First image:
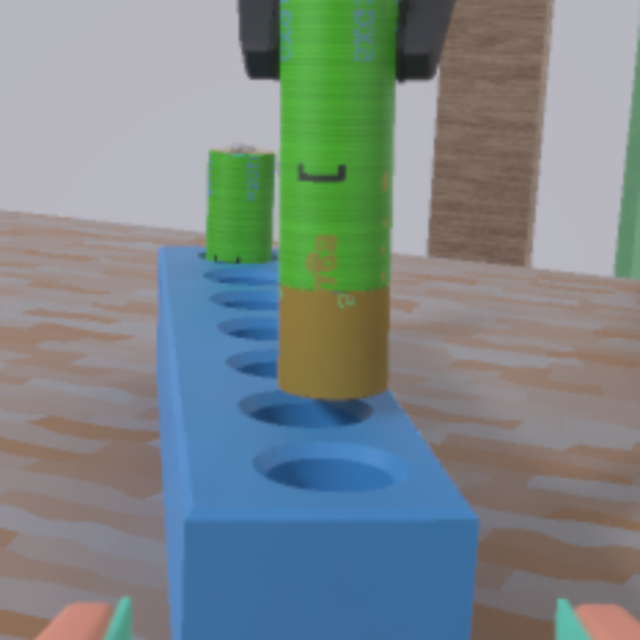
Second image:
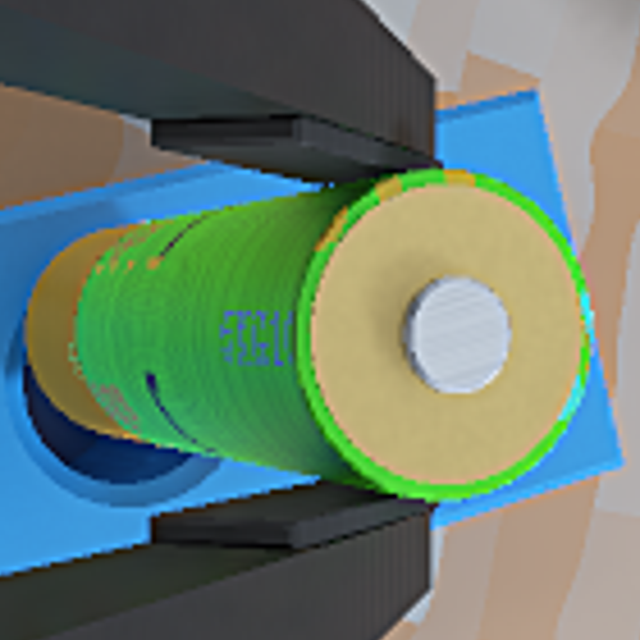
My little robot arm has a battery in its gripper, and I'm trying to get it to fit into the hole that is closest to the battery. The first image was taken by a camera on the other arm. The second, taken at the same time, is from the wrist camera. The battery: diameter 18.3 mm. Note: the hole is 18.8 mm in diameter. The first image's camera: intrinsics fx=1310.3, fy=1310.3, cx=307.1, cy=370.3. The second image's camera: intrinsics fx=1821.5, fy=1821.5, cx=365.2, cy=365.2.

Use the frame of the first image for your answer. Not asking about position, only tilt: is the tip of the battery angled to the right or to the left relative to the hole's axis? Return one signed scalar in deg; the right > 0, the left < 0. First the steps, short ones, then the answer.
Tip at [332, 387]
50 mm back along its center line: [337, 80]
If it were straight, that would be at [348, 80]
The difference has a component of 10.5 px to the left
At about 6.36 px/mm, that's 10.5 / 6.36 = 1.7 mm
Its tail end leans asin(1.7 / 50) = 2° that way, so its tip points to the right
Answer: 2
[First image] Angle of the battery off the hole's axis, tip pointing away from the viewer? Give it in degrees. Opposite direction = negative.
-1
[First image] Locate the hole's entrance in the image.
[305, 407]
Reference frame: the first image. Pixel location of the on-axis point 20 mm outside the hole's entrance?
[310, 289]
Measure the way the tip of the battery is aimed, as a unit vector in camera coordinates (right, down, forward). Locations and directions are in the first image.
[-0.01, 0.97, 0.23]
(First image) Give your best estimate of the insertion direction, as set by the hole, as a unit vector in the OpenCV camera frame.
[-0.04, 0.97, 0.25]
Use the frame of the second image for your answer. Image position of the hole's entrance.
[131, 380]
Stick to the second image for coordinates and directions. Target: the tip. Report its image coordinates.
[127, 331]
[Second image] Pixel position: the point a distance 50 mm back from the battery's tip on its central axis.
[346, 333]
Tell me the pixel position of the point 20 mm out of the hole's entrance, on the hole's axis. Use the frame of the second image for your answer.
[203, 378]
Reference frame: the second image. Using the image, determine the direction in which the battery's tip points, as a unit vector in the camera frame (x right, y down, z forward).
[-0.39, -0.02, 0.92]
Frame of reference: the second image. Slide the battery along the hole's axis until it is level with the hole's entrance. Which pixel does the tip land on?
[116, 332]
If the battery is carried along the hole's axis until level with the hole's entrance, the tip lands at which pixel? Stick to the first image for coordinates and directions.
[331, 407]
